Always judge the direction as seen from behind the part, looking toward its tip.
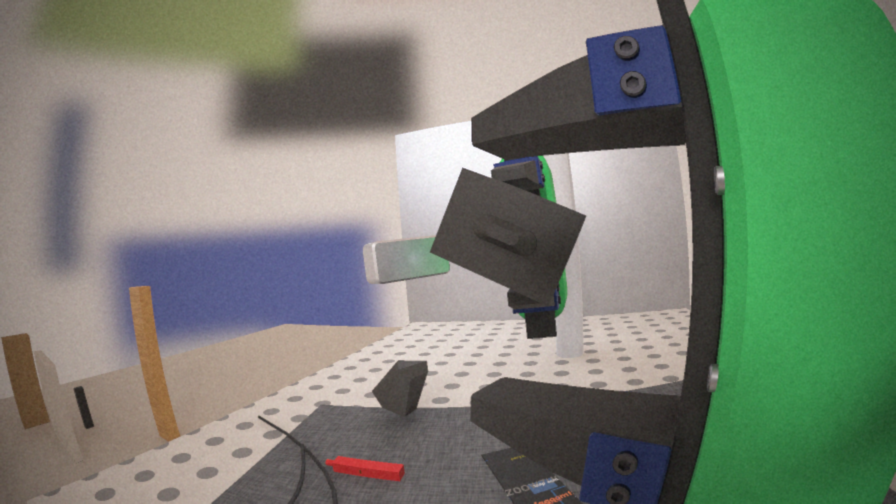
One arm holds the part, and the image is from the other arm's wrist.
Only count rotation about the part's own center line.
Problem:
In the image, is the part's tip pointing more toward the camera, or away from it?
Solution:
toward
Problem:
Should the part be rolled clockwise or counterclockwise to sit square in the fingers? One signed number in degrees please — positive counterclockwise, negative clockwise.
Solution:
-30
